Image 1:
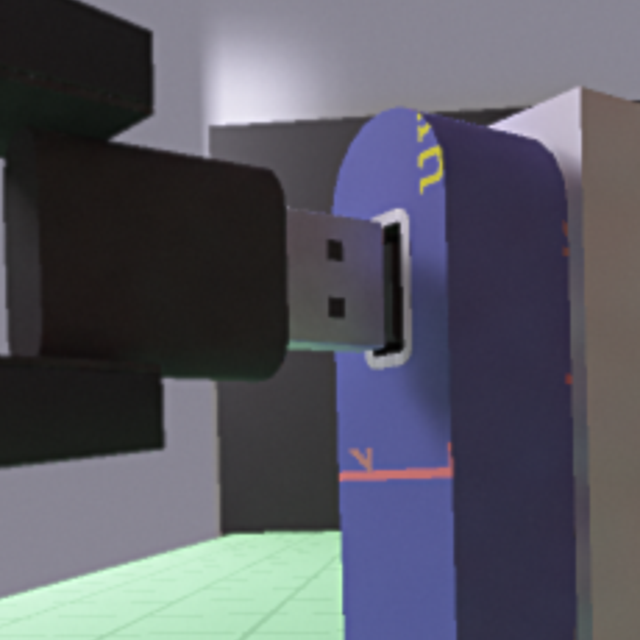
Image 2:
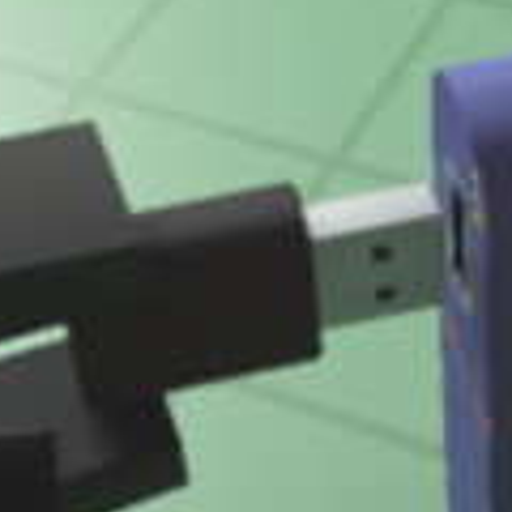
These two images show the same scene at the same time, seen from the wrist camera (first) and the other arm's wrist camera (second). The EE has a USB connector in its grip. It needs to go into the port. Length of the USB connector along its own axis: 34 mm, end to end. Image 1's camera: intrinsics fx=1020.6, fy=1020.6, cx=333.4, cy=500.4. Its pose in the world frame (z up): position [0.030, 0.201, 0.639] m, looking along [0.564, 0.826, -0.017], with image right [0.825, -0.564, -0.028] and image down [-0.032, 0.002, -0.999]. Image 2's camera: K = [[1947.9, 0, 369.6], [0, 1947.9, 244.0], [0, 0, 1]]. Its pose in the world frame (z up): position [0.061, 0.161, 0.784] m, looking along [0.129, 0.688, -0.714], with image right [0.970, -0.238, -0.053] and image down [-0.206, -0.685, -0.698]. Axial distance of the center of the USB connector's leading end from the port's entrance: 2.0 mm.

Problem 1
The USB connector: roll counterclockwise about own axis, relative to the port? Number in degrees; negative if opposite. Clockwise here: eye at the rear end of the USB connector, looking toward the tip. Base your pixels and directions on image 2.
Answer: 0.0
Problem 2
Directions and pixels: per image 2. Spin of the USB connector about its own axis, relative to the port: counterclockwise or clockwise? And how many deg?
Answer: 0.0 degrees
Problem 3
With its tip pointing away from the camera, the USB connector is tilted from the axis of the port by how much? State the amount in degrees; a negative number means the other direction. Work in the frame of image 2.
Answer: 0.0
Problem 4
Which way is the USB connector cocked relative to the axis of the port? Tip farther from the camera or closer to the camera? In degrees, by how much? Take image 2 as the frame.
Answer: 0.0 degrees
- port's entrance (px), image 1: (386, 290)
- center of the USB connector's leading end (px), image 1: (371, 288)
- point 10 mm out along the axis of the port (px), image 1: (301, 281)
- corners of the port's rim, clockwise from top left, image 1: (369, 231), (401, 219), (404, 351), (372, 358)
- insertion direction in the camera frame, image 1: [0.83, -0.03, 0.56]
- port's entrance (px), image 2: (458, 238)
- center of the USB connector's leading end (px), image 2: (438, 243)
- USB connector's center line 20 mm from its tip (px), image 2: (221, 289)
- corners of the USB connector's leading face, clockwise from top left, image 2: (429, 179), (442, 213), (446, 306), (433, 272)
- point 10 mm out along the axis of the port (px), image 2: (351, 261)
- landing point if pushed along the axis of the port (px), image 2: (459, 239)
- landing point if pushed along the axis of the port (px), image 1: (387, 290)
